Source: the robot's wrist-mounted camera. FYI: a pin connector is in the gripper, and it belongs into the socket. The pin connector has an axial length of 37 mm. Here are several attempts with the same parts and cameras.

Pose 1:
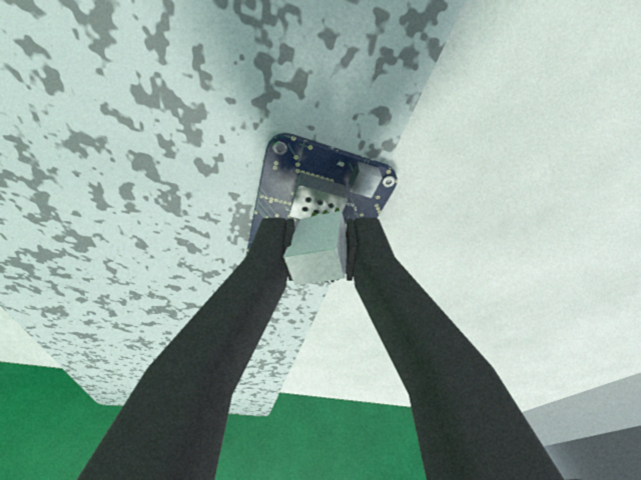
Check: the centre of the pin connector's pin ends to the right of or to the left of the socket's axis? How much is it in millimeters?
3.8 mm right
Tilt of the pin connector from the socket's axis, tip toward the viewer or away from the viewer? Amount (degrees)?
14 degrees away
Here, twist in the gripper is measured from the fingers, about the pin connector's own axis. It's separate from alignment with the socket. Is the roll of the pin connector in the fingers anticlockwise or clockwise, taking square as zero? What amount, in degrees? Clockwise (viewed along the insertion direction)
15 degrees anticlockwise
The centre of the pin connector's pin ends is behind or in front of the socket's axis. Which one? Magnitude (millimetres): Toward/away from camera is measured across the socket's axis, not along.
1.2 mm behind
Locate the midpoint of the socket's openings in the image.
(318, 207)
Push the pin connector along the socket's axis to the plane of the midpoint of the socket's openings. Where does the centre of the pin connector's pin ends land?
(326, 209)

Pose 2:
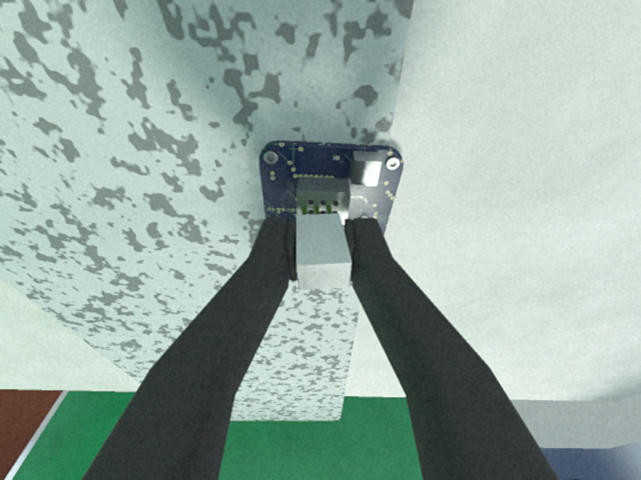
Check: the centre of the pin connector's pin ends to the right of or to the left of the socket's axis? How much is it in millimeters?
2.6 mm left
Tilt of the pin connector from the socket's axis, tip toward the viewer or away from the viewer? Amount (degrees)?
5 degrees away
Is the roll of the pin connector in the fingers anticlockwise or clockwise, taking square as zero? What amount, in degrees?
0 degrees
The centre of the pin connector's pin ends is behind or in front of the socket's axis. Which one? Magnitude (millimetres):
1.8 mm behind
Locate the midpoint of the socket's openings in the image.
(322, 208)
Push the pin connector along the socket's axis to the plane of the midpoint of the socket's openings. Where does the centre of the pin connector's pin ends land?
(316, 211)

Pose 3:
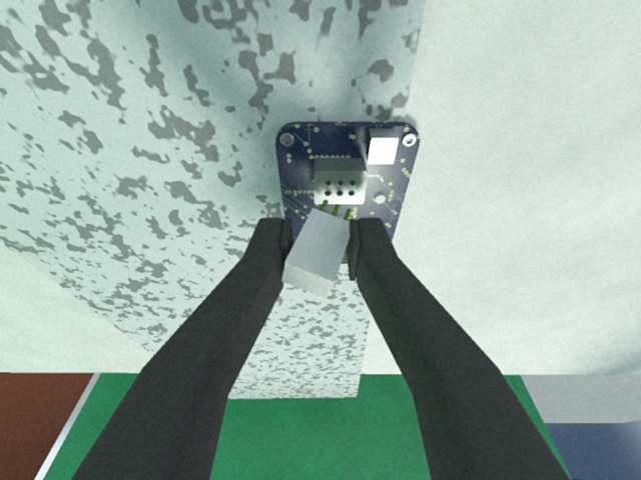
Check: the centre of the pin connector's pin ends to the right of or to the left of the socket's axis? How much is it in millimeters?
2.3 mm left
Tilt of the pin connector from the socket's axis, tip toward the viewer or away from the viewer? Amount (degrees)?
2 degrees away
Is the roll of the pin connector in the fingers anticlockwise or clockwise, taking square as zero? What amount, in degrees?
13 degrees clockwise
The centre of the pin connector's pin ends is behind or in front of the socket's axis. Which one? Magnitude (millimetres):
4.5 mm behind
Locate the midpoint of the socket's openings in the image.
(339, 188)
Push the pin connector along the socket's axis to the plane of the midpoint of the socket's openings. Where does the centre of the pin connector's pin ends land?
(335, 197)

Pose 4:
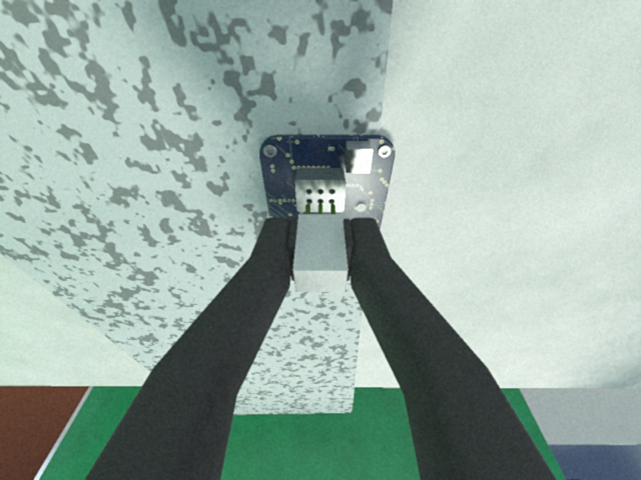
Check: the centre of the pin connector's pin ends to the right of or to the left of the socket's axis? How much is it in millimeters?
0.0 mm
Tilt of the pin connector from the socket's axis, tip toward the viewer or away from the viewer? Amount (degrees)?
0 degrees
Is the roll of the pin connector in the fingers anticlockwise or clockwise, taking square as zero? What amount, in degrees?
0 degrees
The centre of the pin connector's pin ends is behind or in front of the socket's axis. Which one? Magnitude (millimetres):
0.0 mm
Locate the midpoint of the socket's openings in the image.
(320, 196)
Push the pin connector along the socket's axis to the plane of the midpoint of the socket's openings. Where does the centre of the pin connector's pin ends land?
(320, 196)

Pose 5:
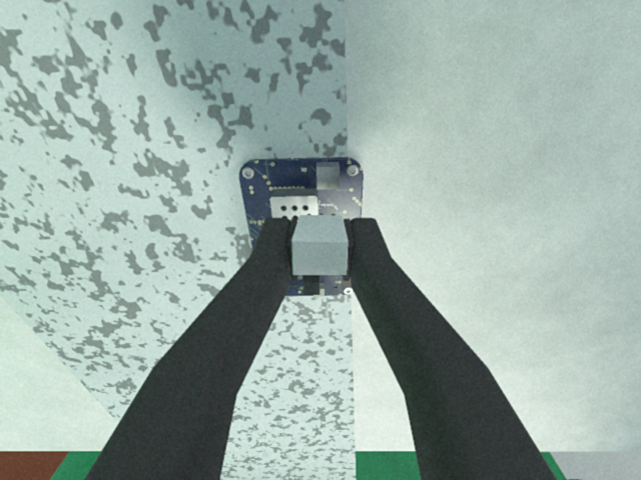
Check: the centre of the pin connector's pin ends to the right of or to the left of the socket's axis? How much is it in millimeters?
12.1 mm right
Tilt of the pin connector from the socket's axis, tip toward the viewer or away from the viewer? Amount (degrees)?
9 degrees away
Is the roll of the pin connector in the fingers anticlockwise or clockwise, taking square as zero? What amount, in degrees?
0 degrees
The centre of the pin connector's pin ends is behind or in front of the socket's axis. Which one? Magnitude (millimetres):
3.0 mm in front
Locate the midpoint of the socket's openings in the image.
(294, 213)
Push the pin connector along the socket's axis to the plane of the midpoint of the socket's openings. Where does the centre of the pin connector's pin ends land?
(321, 210)

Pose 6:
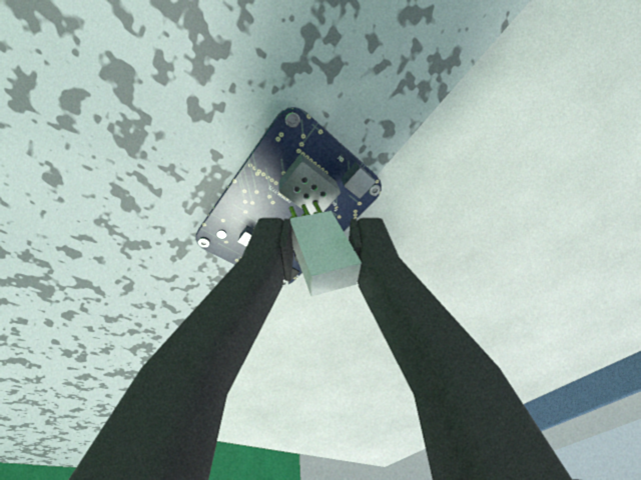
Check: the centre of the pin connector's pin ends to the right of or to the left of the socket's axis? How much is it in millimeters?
4.0 mm left
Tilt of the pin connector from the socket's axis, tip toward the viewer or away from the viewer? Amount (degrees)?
11 degrees toward
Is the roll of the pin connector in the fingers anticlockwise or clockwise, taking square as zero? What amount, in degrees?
2 degrees clockwise
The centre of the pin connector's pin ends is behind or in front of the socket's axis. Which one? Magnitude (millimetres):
4.3 mm behind
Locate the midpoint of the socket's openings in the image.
(310, 191)
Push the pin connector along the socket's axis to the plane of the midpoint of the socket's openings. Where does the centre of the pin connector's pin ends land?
(302, 202)

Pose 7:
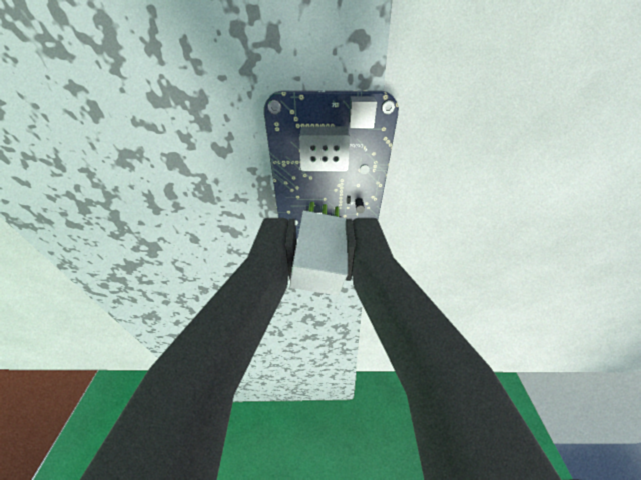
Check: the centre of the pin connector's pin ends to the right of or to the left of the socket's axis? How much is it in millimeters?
1.0 mm left
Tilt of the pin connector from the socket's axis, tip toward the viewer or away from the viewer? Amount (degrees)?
0 degrees
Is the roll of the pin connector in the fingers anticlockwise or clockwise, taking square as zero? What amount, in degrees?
11 degrees clockwise
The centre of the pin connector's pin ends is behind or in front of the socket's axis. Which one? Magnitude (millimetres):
13.5 mm behind
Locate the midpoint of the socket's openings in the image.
(324, 153)
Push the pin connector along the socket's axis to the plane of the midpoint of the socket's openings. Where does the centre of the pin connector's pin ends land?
(323, 180)

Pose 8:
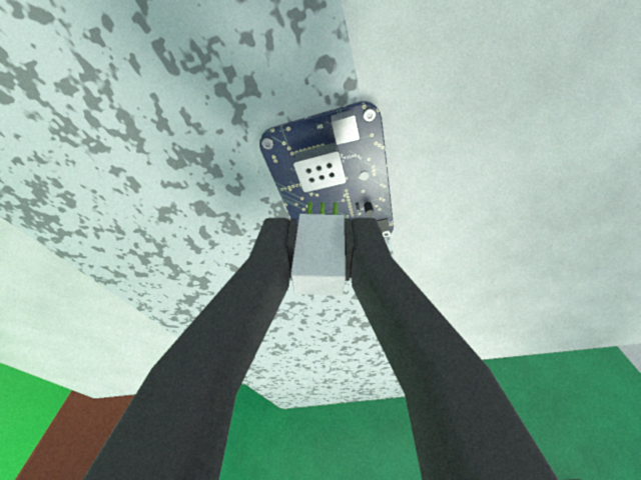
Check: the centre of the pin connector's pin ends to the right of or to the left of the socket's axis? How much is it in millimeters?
1.0 mm right
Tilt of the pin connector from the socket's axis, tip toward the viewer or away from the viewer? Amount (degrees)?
5 degrees toward
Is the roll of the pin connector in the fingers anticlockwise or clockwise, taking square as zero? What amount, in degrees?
0 degrees
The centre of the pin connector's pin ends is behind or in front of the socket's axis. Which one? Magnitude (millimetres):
1.8 mm behind
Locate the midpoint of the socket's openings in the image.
(320, 173)
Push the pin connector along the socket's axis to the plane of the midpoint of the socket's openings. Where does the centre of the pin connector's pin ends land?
(322, 176)
